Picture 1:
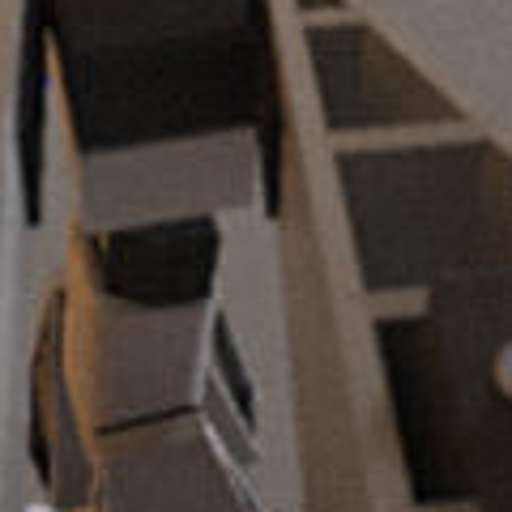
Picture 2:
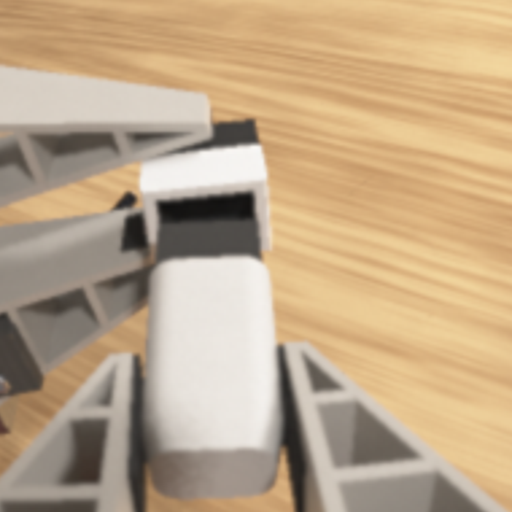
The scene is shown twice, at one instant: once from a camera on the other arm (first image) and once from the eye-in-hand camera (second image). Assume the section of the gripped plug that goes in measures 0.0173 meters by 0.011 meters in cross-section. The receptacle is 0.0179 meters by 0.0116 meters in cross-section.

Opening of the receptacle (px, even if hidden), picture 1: [145, 136]
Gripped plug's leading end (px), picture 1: [147, 182]
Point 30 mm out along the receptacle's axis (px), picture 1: [151, 301]
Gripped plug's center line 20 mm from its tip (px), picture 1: [137, 297]
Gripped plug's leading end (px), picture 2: [209, 245]
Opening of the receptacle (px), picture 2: [207, 221]
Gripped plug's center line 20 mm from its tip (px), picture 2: [210, 329]
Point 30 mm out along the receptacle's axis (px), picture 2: [216, 332]
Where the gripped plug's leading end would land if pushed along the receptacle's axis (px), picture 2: [207, 221]
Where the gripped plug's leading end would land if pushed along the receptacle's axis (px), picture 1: [145, 136]

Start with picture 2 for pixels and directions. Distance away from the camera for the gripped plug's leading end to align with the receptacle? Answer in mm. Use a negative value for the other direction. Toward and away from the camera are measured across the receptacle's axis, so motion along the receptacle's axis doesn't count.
0

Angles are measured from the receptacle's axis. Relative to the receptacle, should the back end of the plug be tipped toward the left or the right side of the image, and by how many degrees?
Toward the right side, 2.4 degrees

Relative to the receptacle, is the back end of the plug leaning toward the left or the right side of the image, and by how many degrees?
Toward the left side, 2.4 degrees

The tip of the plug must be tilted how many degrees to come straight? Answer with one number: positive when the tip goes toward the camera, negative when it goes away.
-5.1°

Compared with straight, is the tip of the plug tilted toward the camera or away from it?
The tip is tilted 5.1° toward the camera.

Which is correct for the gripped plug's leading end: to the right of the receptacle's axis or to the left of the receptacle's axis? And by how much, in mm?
0 mm
